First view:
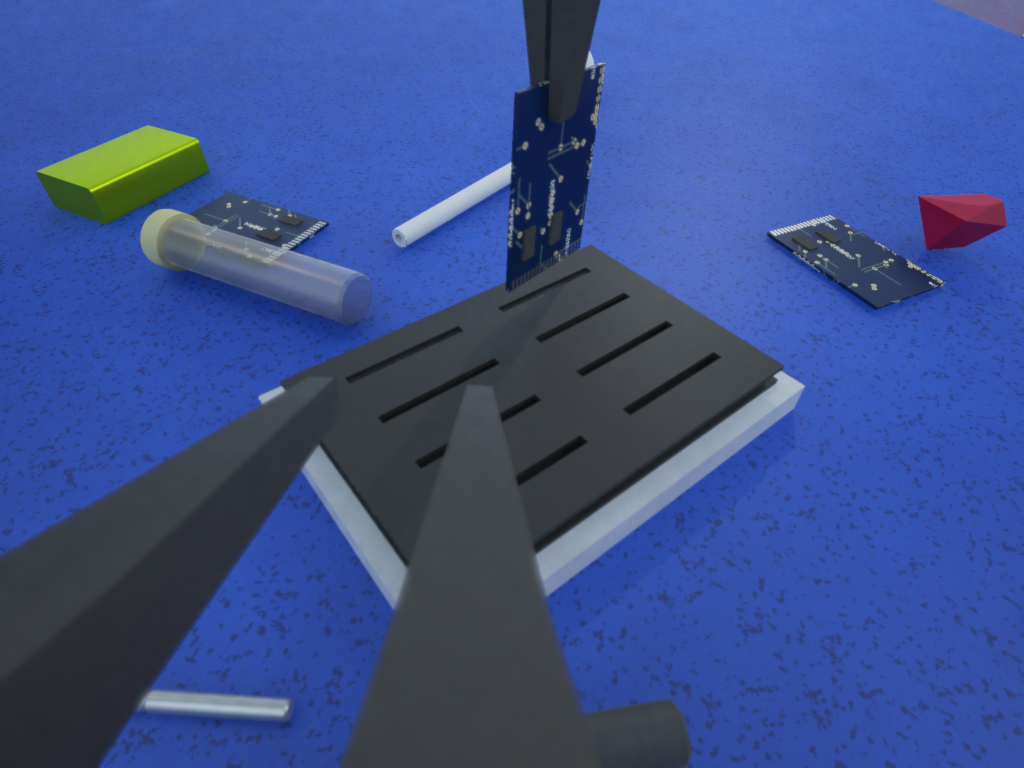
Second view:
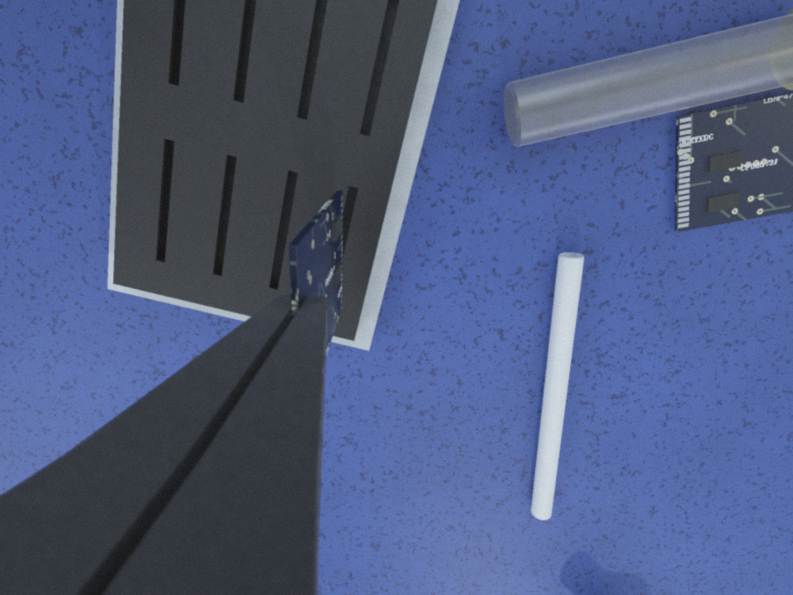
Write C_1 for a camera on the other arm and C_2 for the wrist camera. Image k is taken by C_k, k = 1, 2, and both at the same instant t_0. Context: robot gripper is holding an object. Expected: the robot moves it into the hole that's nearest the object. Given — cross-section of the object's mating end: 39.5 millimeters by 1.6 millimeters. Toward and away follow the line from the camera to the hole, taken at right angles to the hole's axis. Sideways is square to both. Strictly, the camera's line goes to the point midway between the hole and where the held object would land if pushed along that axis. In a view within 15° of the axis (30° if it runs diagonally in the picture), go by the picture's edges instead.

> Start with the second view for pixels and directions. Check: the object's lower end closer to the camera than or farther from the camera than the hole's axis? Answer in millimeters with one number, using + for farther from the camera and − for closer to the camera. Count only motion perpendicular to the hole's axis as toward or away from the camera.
-0.9

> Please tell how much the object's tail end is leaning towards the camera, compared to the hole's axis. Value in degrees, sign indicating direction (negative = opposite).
-2

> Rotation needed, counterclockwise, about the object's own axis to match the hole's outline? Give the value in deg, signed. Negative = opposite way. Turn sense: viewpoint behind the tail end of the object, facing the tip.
-11
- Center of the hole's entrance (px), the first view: [546, 288]
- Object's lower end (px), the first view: [544, 268]
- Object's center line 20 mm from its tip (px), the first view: [549, 215]
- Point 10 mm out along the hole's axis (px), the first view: [547, 264]
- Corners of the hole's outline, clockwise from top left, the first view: [497, 307], [585, 267], [591, 271], [503, 312]
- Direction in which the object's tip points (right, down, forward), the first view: [-0.05, 0.72, 0.69]
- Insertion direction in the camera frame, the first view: [-0.01, 0.71, 0.71]
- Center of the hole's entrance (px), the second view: [340, 247]
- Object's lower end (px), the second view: [340, 251]
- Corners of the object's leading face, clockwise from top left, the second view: [337, 189], [342, 190], [342, 308], [337, 307]
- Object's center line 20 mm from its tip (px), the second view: [330, 272]
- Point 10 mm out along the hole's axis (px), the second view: [336, 254]
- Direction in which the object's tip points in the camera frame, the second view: [0.04, -0.39, 0.92]
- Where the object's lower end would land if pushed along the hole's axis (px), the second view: [343, 245]
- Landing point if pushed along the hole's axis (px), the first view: [543, 288]

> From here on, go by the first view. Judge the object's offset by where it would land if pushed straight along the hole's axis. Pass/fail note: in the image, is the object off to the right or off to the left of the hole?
Off to the left

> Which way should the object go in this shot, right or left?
It should go right.
